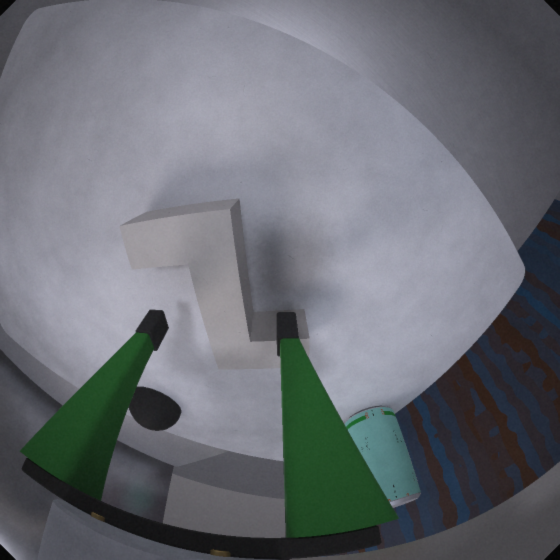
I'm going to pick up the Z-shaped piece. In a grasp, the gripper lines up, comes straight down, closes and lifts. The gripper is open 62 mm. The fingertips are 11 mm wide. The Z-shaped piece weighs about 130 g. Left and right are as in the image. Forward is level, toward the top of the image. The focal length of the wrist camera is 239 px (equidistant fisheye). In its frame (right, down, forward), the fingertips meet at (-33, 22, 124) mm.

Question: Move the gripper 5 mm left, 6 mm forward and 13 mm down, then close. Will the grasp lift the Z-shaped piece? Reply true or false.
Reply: true
